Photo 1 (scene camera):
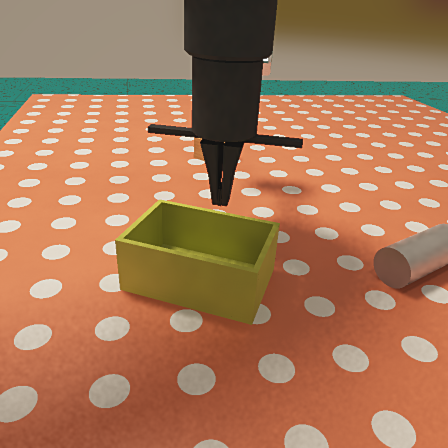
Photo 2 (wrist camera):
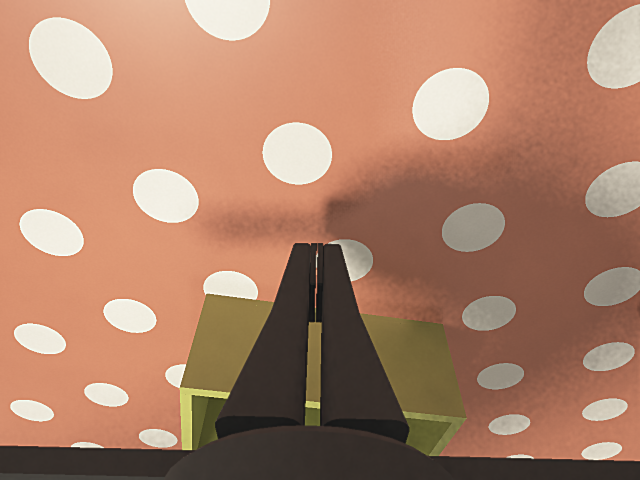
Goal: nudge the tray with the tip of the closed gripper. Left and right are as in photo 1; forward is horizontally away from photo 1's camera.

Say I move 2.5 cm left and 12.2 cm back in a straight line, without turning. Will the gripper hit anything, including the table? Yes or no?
Yes
